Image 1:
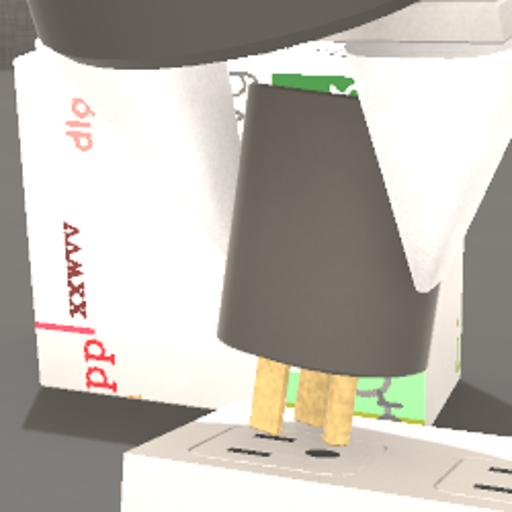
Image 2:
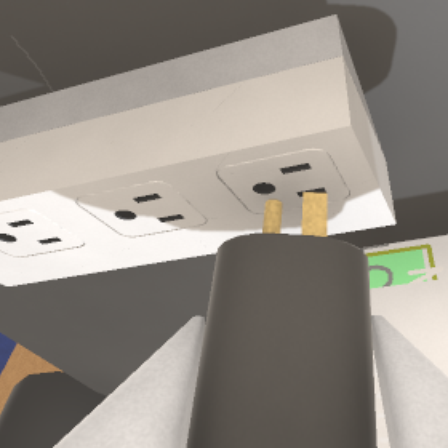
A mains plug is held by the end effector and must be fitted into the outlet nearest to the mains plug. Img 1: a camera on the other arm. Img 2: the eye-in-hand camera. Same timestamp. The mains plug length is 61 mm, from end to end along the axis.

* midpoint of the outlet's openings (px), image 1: (290, 449)
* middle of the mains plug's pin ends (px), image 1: (309, 435)
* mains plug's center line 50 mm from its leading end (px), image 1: (348, 156)
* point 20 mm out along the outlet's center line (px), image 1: (297, 334)
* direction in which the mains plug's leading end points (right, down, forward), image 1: [-0.13, 0.98, 0.14]
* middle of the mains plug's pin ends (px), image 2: (295, 203)
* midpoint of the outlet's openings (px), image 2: (285, 184)
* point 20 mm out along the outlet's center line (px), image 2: (285, 262)
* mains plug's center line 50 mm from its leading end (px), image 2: (282, 432)
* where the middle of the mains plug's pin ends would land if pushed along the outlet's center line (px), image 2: (295, 200)
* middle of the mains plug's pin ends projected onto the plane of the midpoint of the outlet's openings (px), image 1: (309, 439)

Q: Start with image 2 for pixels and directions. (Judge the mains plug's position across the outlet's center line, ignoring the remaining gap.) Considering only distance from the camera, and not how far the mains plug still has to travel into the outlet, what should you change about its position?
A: Move it closer to the camera

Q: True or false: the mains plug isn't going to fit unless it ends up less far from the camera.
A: True

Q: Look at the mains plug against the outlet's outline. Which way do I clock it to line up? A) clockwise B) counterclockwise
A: B

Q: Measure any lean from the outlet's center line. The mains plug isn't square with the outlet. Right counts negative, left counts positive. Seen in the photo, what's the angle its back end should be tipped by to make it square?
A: -4°

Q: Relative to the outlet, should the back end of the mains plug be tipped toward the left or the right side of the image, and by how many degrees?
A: Toward the right side, 4 degrees

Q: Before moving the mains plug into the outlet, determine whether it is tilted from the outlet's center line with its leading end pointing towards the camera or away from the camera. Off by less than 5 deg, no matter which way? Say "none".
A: none

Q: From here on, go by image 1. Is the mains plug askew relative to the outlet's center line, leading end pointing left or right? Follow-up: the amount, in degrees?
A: left, 4 deg
